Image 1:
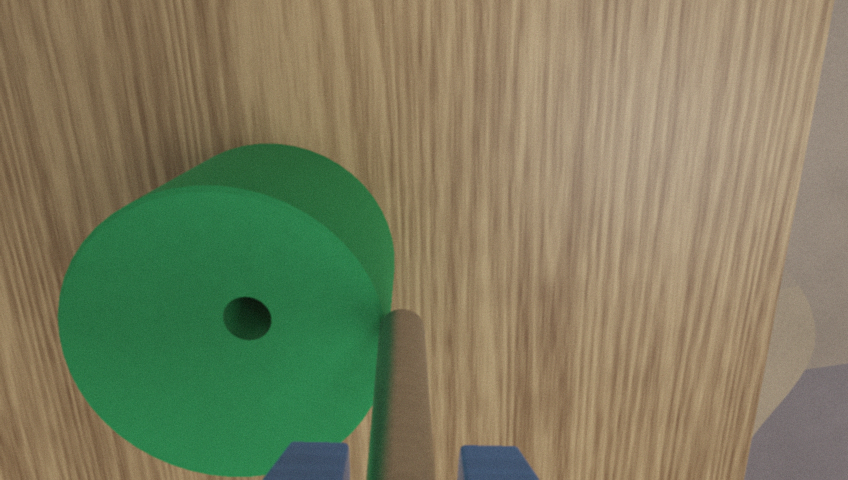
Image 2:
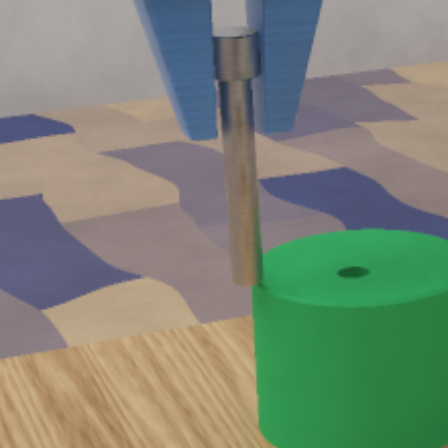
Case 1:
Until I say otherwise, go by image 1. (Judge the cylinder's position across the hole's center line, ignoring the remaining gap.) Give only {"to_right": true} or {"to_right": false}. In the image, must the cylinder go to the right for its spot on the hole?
{"to_right": false}
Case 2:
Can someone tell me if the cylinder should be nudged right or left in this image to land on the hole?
It should be nudged left.
